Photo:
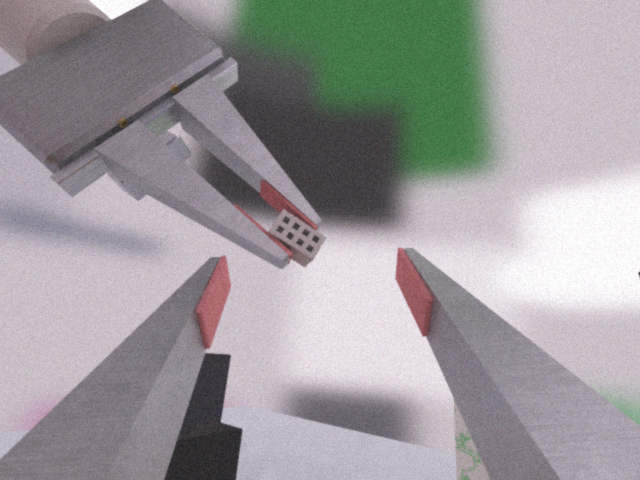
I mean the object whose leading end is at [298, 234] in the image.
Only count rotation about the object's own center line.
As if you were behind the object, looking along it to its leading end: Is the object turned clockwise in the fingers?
Yes
